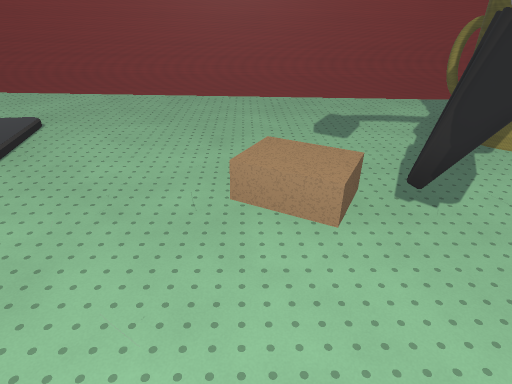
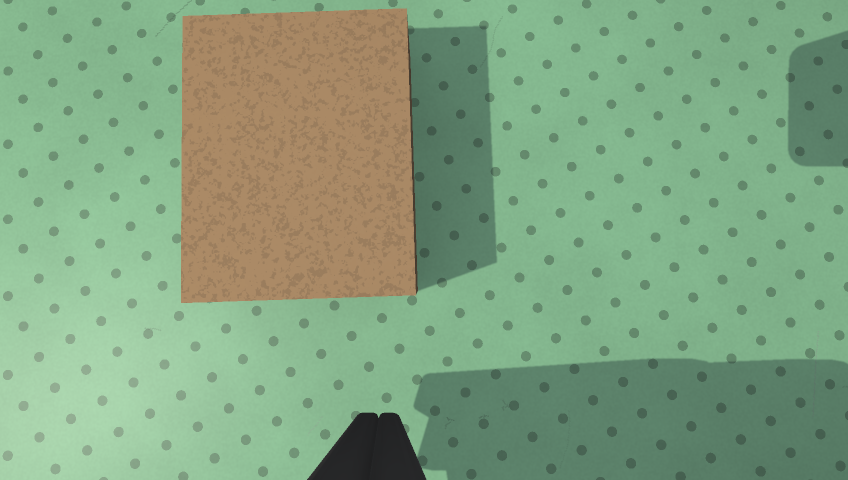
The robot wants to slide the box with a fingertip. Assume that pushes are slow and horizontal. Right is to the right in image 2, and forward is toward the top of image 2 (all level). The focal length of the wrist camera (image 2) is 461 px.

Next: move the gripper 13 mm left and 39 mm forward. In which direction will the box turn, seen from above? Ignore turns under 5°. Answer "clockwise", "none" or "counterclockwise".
none

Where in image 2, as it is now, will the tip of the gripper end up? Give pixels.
(323, 247)
